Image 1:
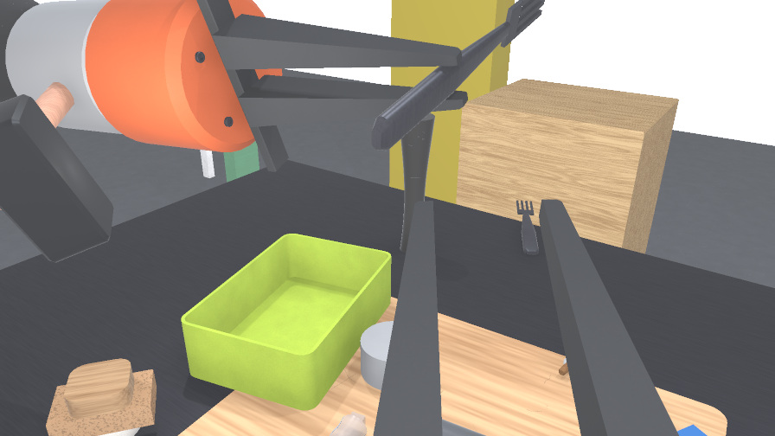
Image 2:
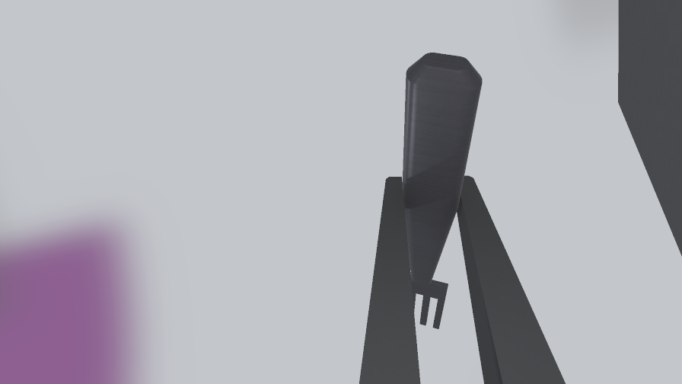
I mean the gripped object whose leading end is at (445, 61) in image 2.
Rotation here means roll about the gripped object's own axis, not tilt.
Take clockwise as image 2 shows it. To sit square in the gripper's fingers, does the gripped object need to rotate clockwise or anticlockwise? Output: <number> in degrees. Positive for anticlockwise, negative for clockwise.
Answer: 17
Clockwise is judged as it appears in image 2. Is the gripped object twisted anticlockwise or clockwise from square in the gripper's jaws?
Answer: clockwise
